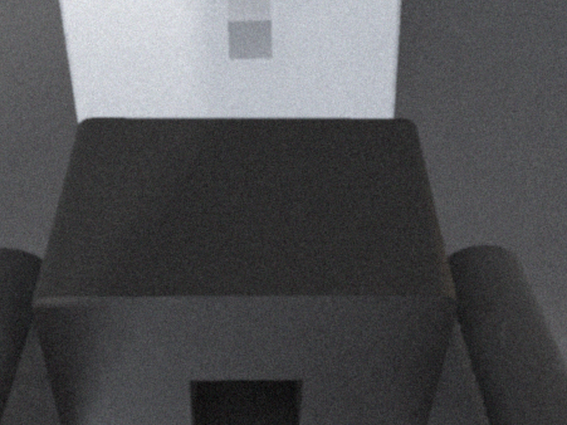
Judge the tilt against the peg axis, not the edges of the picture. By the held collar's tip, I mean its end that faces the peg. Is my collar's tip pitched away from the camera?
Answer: No.
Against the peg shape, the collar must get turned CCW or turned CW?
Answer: CCW
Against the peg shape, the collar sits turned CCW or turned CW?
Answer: CW
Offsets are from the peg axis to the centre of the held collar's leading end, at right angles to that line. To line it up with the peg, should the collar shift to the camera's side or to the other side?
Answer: the camera's side
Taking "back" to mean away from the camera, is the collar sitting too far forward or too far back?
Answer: too far back
